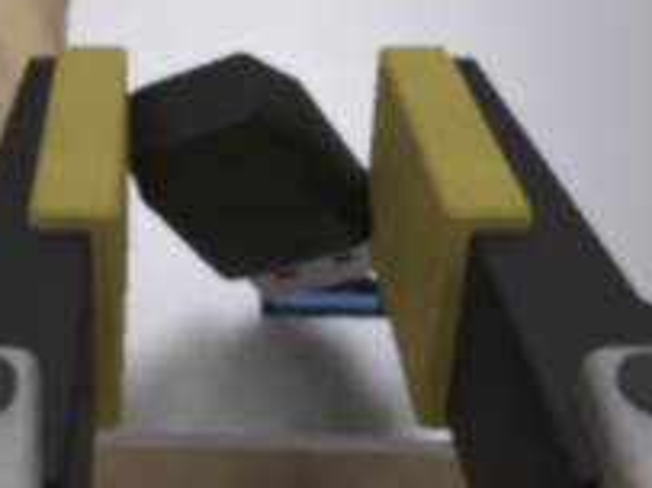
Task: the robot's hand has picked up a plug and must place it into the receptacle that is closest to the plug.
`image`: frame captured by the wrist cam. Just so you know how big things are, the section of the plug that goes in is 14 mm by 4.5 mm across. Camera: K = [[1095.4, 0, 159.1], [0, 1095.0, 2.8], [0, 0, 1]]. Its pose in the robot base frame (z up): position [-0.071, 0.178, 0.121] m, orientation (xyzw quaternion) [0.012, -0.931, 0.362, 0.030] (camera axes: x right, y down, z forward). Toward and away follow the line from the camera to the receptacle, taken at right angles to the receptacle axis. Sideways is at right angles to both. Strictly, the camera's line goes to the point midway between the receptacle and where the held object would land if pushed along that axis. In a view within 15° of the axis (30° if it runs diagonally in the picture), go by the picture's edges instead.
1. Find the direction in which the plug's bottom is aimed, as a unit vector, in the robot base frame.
[-0.55, 0.02, -0.84]
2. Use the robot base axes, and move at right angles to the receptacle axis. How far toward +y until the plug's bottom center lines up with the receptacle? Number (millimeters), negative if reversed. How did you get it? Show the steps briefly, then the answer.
Move to the right ≈ 0.8 mm, along [-0.92, 0.40, 0.00]
Move away from the viewer ≈ 0.5 mm, along [-0.40, -0.92, 0.00]
y: 0.8 × 0.4 + 0.5 × -0.92 = -0.1 mm
So: -0.1
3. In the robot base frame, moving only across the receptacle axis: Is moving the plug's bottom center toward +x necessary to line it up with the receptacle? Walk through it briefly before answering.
Move to the right ≈ 0.8 mm, along [-0.92, 0.40, 0.00]
Move away from the viewer ≈ 0.5 mm, along [-0.40, -0.92, 0.00]
x: 0.8 × -0.92 + 0.5 × -0.4 = -0.9 mm
So: no
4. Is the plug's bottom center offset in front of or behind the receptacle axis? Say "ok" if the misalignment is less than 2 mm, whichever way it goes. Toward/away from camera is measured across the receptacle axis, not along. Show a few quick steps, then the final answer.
Bottom at (329, 266), receptacle at (327, 295)
Gap along the axis ≈ 6.5 mm
Pushed straight in, it lands at (318, 297)
Its miss has a component of 4.3 px toward the viewer
Scale that way ≈ 8.39 px/mm
Offset = 4.3 / 8.39 = 0.5 mm
So: ok
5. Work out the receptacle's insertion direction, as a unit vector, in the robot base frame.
[0.00, 0.00, -1.00]
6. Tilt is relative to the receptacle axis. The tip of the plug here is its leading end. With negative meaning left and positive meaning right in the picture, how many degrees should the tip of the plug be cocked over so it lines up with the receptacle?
-31°
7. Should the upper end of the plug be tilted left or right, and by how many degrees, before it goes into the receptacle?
Right, 31 degrees
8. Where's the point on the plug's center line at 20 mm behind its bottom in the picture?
(241, 165)
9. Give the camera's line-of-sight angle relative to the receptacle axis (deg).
30
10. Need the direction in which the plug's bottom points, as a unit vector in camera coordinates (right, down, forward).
[0.49, 0.60, 0.63]
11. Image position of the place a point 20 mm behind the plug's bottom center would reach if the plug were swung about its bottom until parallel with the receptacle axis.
(370, 152)
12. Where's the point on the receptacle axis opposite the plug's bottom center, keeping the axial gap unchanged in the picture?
(338, 264)
